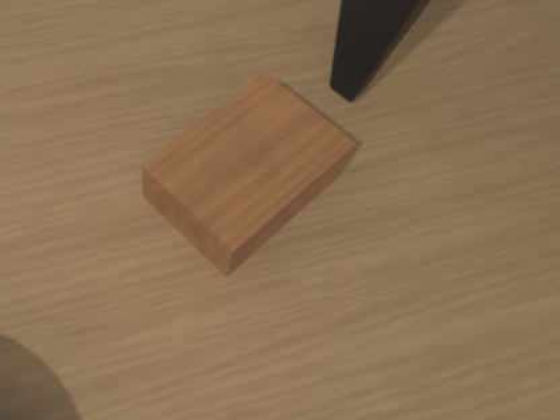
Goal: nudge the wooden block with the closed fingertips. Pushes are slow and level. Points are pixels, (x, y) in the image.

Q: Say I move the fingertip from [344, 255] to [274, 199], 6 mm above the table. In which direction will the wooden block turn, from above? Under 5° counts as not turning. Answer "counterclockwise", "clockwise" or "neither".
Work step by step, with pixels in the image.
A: In the image, it goes mostly left.
The center of mass is at [246, 171]. Projected to the push's height, it's at [244, 177].
The push's line passes through the center of mass.
Pushing left, through the center of mass, slides it with almost no turn.
Answer: neither
